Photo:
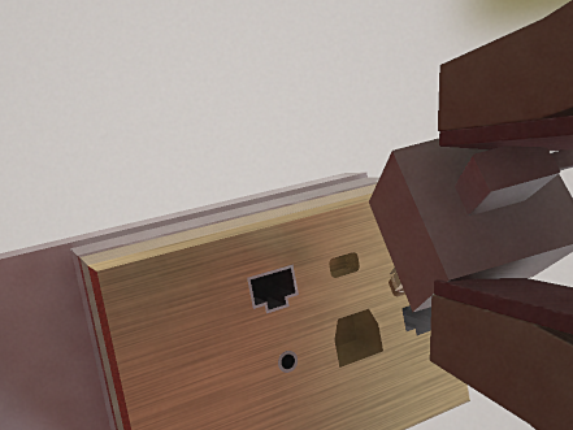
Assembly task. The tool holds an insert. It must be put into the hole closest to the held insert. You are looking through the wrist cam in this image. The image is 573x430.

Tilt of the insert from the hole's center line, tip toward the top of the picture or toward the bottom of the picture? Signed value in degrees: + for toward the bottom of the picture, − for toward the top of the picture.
+18

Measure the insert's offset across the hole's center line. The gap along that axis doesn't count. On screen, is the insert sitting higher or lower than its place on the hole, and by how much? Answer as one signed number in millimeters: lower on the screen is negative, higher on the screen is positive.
-1.1 mm

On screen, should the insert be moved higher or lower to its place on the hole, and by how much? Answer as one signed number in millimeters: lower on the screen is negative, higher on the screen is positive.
+1.1 mm

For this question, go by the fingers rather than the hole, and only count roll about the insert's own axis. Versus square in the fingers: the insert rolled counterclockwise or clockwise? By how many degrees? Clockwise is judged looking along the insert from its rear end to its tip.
18° counterclockwise

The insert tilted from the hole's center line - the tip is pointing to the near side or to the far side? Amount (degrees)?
28° to the far side

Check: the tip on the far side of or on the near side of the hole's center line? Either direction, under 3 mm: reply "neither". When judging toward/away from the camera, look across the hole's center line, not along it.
neither

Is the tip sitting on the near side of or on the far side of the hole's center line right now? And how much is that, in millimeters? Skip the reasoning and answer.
2.1 mm to the far side
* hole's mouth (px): [344, 265]
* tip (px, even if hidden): [406, 284]
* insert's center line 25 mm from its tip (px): [436, 251]
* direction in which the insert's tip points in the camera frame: [0.01, 0.41, 0.91]
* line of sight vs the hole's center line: 32°
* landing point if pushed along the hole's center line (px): [350, 270]
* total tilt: 33°
